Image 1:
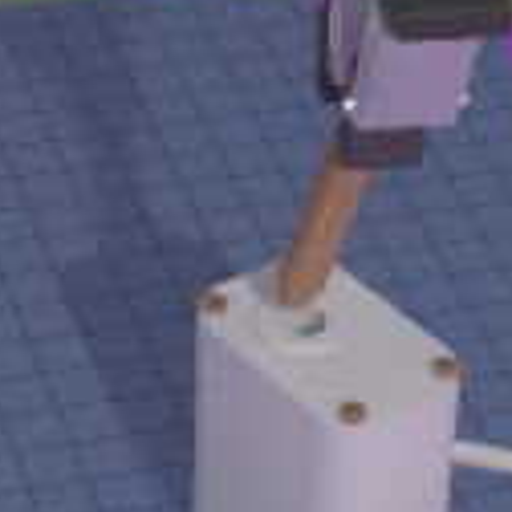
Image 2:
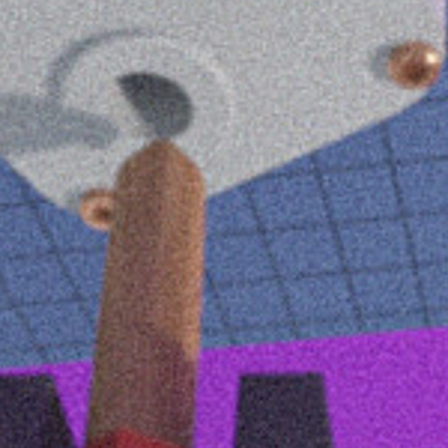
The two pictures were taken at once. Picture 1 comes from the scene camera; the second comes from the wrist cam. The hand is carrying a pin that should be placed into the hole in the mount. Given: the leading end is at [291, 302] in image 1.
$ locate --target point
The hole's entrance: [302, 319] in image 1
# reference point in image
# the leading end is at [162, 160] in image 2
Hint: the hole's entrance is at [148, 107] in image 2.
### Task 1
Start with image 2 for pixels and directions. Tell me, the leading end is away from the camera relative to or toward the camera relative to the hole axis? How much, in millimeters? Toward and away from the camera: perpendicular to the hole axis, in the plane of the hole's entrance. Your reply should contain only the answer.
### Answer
Away, 2.2 mm
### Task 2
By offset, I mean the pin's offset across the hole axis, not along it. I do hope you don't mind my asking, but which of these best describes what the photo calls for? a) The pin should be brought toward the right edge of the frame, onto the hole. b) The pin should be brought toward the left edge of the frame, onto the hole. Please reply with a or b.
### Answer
b
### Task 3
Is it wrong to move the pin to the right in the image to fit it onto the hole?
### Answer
Yes
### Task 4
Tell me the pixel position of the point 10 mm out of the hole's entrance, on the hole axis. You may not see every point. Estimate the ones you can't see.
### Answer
[139, 168]
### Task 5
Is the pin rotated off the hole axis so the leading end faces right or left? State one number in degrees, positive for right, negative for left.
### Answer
-1
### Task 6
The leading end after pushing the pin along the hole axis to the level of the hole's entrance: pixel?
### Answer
[167, 125]
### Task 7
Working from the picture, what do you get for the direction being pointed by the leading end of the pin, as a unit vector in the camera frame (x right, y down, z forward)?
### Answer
[-0.08, -0.66, 0.74]
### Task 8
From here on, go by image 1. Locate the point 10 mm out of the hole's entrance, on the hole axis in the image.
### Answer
[304, 280]
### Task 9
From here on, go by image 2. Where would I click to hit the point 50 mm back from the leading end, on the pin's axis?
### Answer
[140, 432]
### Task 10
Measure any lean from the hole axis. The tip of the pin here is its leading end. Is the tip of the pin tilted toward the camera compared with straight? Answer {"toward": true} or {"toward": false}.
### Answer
{"toward": false}
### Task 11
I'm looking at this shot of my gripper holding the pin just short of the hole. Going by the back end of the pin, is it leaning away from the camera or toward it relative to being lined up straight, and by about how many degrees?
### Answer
Toward the camera, 15°
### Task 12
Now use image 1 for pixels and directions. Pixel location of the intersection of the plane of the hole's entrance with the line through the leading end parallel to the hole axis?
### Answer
[290, 325]
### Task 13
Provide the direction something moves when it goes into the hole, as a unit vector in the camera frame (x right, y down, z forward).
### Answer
[-0.06, 0.73, 0.69]
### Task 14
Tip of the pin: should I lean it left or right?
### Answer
Right.
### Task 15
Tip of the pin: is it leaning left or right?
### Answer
Left.
